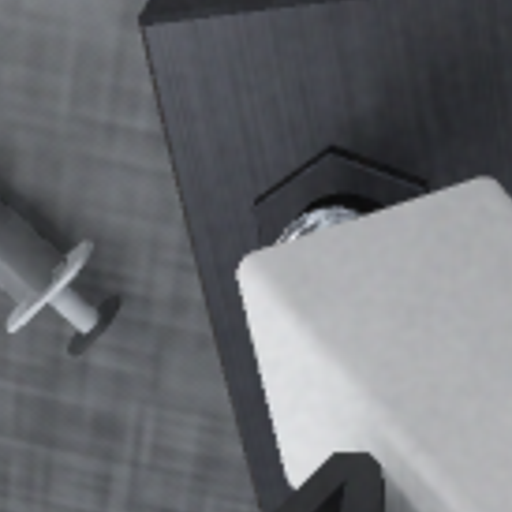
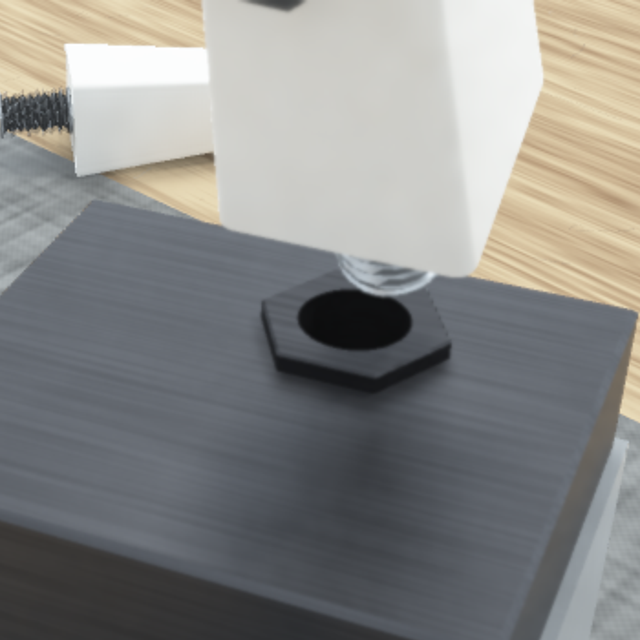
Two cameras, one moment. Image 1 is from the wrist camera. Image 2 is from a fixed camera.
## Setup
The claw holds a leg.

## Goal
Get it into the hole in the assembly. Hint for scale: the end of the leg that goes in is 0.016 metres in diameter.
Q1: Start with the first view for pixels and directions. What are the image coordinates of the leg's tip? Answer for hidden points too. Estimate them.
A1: [324, 258]
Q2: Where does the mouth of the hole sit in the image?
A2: [346, 244]
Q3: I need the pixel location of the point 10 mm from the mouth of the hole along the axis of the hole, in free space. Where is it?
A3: [340, 280]
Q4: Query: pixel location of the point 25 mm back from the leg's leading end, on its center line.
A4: [395, 340]
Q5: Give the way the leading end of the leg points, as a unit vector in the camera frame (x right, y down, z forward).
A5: [-0.43, -0.33, 0.84]
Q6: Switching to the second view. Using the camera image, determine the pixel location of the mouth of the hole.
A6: [354, 319]
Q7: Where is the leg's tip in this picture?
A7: [392, 252]
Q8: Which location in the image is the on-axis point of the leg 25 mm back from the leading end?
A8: [380, 141]
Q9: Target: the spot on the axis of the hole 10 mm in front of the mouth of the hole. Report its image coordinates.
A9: [358, 259]
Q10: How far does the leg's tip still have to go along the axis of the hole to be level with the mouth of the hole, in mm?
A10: 11.5 mm
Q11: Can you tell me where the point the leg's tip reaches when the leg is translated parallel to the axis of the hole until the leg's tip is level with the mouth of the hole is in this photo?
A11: [386, 320]
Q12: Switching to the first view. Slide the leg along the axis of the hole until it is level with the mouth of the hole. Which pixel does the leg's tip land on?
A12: [332, 218]
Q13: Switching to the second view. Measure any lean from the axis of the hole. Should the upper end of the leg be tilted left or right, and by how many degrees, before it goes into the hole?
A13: Right, 6.4 degrees
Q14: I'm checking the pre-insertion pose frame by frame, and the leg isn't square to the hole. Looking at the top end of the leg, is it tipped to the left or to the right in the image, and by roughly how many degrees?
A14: To the left, about 6.4°
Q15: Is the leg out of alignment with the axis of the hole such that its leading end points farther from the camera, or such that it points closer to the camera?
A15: farther
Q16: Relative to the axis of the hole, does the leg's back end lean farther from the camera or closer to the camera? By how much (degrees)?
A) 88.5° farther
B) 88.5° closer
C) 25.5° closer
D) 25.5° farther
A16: C
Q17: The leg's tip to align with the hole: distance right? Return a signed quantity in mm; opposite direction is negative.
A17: -4.6
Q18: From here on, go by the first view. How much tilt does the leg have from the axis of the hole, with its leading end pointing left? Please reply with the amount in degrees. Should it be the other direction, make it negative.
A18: 24.5
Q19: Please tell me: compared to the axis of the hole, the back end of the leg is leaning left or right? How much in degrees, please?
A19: 24.5° right
